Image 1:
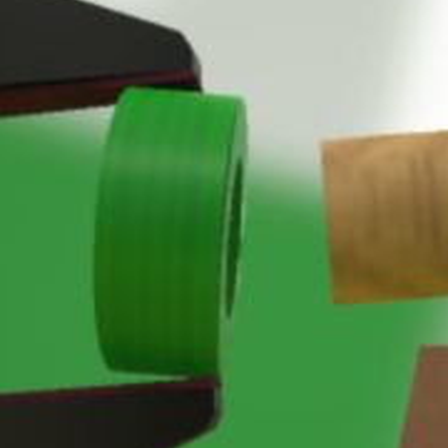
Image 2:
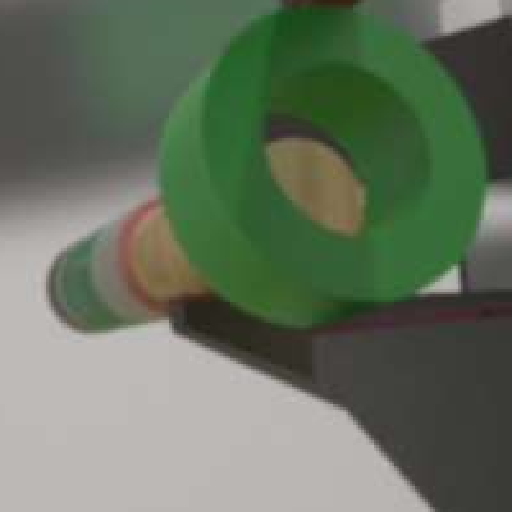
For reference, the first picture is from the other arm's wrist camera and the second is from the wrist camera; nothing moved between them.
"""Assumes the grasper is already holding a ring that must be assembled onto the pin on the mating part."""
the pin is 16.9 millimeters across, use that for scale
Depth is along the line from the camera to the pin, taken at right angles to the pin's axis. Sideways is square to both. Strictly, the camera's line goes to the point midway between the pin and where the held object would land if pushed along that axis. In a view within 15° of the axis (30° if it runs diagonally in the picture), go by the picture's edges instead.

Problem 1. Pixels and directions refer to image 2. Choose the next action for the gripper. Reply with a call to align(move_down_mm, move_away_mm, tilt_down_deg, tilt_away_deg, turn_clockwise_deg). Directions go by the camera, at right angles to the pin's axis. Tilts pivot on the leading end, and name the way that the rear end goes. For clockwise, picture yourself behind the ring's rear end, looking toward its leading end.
align(2.4, 5.9, 7, -6, 0)
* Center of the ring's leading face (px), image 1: (234, 240)
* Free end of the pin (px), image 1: (326, 223)
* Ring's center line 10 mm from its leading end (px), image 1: (143, 233)
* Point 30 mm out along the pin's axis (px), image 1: (38, 247)
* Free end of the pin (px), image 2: (300, 206)
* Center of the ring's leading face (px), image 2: (289, 188)
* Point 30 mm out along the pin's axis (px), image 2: (453, 146)
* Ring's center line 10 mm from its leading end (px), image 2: (338, 154)
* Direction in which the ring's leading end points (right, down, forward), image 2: [-0.25, 0.25, 0.94]
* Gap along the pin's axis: 10.2 mm
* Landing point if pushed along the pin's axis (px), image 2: (250, 205)
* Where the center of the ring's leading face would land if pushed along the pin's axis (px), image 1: (327, 232)
